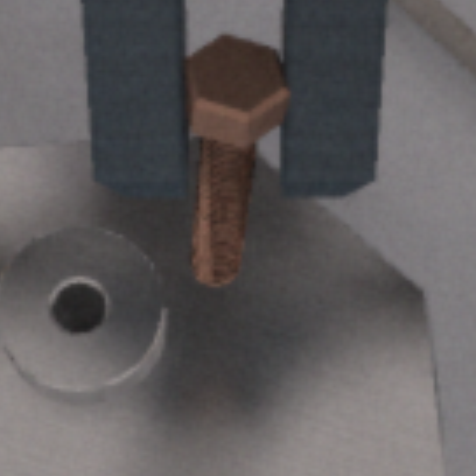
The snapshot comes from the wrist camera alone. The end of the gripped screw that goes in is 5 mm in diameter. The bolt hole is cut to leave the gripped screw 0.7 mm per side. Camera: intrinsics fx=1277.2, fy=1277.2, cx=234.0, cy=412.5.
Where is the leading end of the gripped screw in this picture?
x=215, y=265

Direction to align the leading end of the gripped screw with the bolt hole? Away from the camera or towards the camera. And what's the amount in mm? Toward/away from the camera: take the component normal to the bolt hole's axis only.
away, 5.5 mm

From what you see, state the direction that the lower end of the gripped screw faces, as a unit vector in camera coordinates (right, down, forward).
[-0.07, 0.42, 0.91]

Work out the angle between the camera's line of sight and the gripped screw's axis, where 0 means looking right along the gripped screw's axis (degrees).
31°

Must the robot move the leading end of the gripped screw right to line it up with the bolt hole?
no

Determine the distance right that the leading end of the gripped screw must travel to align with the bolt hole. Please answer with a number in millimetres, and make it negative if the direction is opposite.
-15.2

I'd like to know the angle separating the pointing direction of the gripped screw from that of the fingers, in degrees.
31°

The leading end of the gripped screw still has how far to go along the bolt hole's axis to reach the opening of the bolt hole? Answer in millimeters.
26.3 mm

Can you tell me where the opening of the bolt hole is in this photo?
x=79, y=306

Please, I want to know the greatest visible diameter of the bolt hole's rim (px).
53 px

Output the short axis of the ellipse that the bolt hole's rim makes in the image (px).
51 px

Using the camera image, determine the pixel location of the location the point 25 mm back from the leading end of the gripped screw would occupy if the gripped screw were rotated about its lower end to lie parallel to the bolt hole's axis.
x=221, y=166

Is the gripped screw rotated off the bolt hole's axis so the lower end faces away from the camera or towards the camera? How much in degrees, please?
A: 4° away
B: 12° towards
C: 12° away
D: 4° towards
B

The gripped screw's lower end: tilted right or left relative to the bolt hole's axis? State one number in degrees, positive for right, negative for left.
-4

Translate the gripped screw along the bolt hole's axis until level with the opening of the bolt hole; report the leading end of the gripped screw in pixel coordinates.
x=211, y=335

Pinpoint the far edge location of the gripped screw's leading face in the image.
x=211, y=244

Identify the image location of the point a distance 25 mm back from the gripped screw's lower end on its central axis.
x=232, y=105

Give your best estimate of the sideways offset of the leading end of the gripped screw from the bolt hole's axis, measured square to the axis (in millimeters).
16.1 mm
